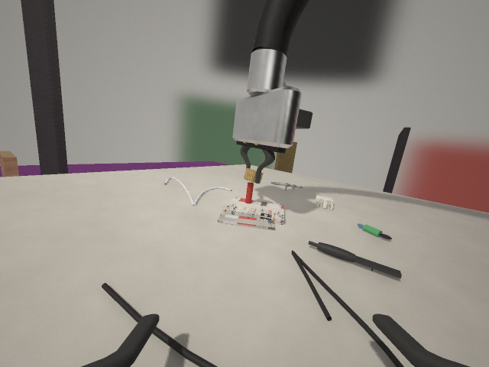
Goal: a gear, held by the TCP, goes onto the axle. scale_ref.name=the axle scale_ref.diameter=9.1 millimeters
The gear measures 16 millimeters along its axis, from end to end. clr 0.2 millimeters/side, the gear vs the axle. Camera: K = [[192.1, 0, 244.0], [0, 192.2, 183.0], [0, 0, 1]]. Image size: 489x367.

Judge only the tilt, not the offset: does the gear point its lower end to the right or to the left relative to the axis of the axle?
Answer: left
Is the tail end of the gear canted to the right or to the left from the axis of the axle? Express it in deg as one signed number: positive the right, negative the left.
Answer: 10
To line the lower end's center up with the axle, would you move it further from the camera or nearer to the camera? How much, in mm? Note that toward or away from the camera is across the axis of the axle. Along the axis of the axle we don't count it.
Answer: Unclear from this view: probably between 13 mm nearer and 16 mm further. A closer look or another angle would help.
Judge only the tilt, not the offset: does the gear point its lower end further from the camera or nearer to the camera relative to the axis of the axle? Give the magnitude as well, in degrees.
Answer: nearer, 5°
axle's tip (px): (250, 182)
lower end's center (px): (251, 180)
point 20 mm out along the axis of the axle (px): (252, 169)
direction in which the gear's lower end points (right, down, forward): [-0.29, 0.95, 0.13]
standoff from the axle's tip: 4 mm
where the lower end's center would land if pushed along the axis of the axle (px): (251, 183)
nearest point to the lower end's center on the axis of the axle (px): (251, 180)
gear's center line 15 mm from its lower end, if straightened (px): (253, 170)
